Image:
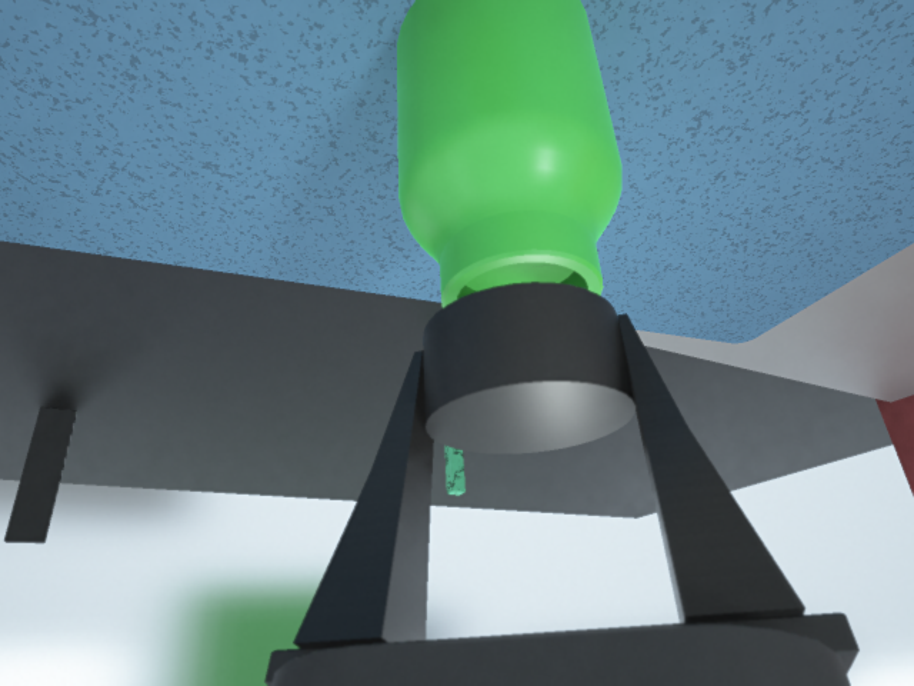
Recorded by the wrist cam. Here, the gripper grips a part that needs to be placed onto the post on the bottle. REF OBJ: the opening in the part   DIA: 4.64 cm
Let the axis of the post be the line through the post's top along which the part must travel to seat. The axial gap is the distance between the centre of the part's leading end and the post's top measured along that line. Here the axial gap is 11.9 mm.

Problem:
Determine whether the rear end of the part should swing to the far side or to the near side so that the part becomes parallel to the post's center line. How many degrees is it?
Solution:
0.0°
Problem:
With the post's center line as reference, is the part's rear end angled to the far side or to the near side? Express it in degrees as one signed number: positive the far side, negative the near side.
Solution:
0.0
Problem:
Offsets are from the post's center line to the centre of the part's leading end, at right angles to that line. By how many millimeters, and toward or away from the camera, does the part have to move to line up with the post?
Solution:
3 mm away from the camera.
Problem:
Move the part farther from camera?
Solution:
Yes
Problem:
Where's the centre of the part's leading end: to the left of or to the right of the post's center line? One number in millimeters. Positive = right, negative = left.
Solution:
-2
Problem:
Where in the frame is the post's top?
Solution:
(521, 299)
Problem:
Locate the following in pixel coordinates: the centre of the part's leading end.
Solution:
(519, 333)
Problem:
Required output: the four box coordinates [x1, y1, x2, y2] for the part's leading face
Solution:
[423, 281, 616, 373]
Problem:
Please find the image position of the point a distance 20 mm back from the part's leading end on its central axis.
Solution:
(527, 405)
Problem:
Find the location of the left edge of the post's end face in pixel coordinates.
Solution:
(445, 309)
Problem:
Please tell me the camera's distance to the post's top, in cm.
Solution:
17.0 cm
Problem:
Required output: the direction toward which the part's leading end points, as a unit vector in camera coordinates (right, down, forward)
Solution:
[-0.05, -0.89, 0.45]
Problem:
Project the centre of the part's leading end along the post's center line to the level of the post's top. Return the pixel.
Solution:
(514, 294)
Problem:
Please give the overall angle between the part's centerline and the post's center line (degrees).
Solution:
0.0°
